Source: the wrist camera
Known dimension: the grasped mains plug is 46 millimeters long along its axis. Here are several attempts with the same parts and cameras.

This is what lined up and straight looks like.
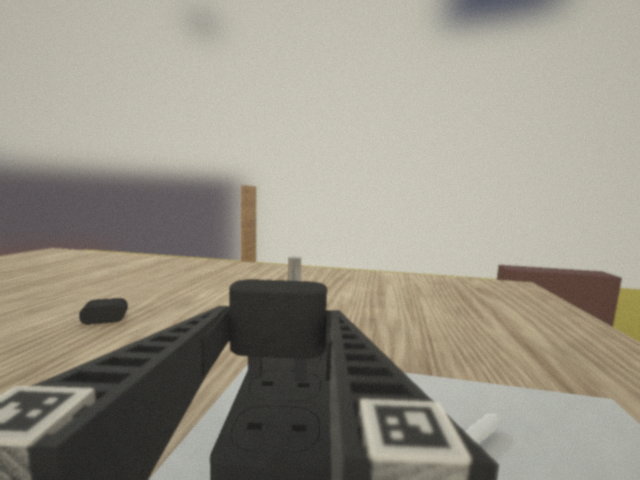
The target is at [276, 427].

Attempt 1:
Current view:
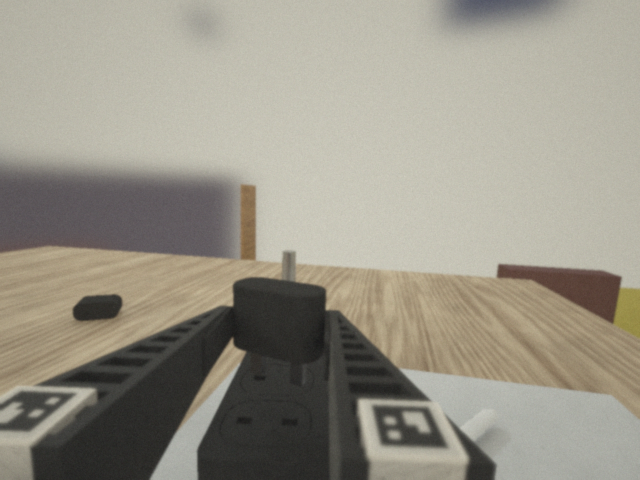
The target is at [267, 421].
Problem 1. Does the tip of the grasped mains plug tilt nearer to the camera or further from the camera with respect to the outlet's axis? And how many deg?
0°

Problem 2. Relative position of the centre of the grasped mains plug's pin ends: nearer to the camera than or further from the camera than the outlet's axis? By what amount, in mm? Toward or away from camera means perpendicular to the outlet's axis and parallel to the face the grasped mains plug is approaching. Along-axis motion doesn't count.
Further, 2.9 mm

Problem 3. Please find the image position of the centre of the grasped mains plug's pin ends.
[277, 378]

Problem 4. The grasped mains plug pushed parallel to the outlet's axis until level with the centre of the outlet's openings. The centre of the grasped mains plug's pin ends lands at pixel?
[276, 416]

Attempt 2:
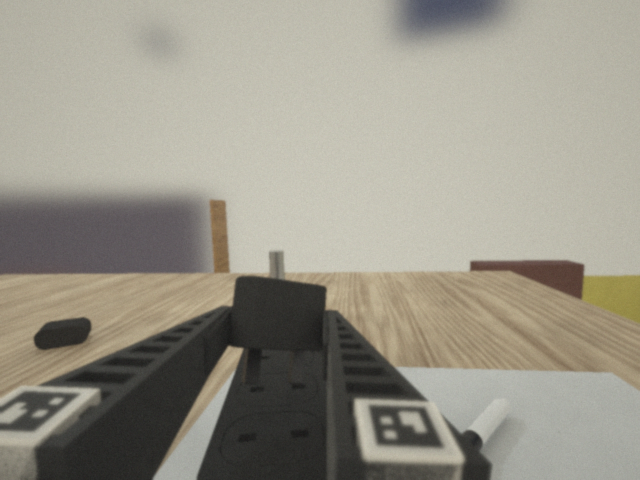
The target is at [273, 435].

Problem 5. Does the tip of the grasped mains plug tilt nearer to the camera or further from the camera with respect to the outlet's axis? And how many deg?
Nearer, 19°

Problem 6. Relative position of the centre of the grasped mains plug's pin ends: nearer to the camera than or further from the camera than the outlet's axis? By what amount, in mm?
Further, 12.2 mm

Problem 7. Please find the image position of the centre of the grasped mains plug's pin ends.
[273, 383]

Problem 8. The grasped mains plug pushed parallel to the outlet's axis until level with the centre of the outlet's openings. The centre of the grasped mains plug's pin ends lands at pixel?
[274, 418]

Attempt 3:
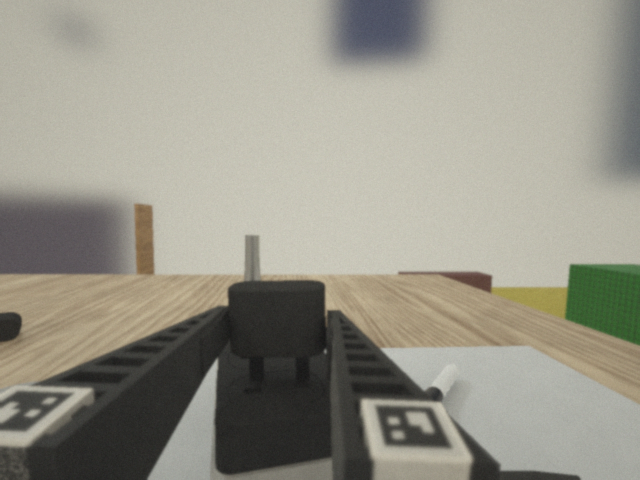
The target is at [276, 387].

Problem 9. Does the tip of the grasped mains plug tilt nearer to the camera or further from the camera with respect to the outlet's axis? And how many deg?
Further, 2°

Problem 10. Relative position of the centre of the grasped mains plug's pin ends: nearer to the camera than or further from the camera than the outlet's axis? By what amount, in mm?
Further, 7.5 mm

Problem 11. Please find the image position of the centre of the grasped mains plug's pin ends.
[280, 378]

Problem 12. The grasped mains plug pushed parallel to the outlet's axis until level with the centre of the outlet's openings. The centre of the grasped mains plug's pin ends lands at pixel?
[280, 380]

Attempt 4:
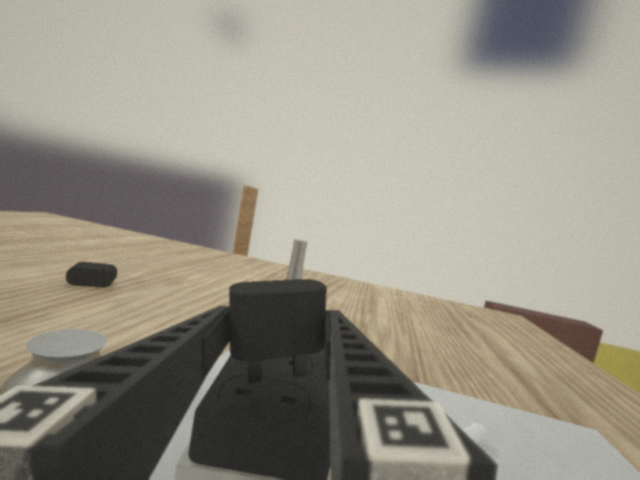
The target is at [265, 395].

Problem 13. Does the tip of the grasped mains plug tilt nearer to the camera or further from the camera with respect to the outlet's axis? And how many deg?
Further, 2°

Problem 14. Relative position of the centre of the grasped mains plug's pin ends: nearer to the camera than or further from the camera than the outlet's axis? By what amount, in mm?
Further, 3.7 mm

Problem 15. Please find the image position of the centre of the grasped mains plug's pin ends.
[277, 378]

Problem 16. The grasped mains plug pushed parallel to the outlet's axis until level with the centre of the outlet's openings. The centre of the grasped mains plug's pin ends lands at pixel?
[274, 392]

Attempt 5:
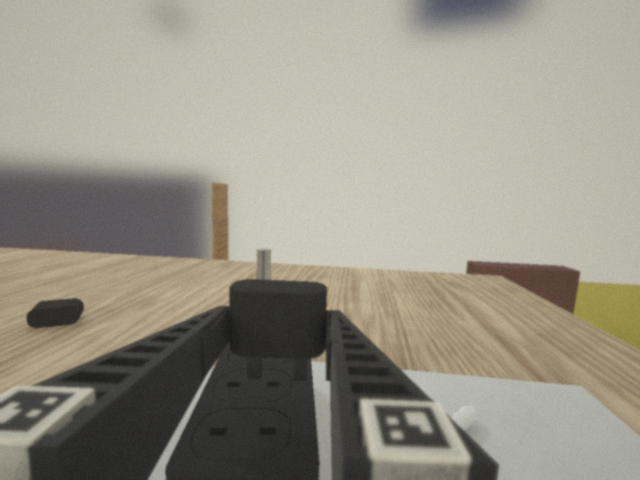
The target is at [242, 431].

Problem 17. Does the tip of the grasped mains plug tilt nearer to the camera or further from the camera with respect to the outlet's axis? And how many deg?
0°

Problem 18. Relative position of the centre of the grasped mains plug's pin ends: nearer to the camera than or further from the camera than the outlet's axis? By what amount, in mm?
Further, 11.8 mm

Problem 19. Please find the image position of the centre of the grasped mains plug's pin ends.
[277, 378]

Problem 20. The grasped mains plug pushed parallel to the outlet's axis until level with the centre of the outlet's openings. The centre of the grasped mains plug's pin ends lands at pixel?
[276, 412]

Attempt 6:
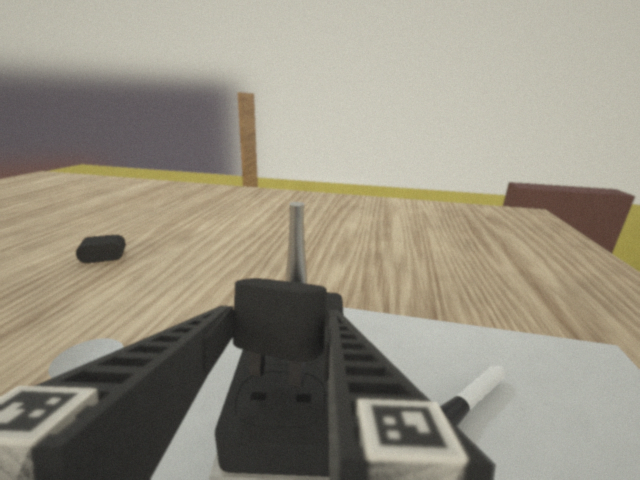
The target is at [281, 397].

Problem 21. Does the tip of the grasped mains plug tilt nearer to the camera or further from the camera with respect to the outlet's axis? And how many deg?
Nearer, 20°

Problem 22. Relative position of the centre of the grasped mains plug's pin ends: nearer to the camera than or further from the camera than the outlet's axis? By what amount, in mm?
Further, 0.5 mm

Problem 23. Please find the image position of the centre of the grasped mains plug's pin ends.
[275, 380]

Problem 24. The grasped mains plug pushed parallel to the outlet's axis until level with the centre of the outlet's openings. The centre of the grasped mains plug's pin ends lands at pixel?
[276, 396]

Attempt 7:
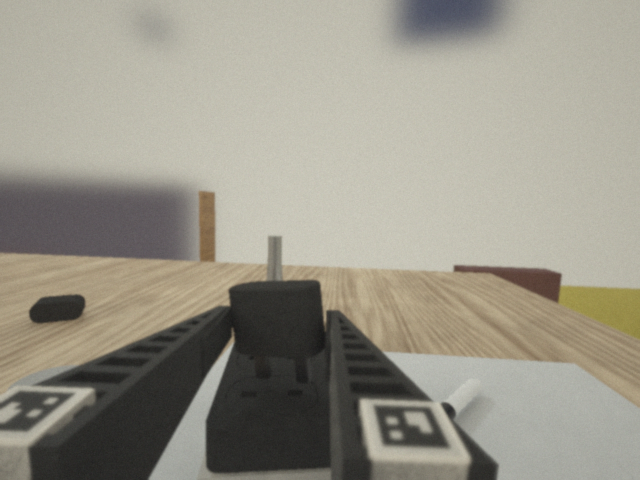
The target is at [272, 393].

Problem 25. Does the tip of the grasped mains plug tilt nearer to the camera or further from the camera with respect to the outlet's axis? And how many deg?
Nearer, 4°

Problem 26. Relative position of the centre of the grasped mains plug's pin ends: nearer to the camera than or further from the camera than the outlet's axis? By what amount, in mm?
Further, 0.9 mm

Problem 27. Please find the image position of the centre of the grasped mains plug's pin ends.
[283, 379]

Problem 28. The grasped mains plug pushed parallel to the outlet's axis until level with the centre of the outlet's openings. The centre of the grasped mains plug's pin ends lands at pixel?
[283, 392]
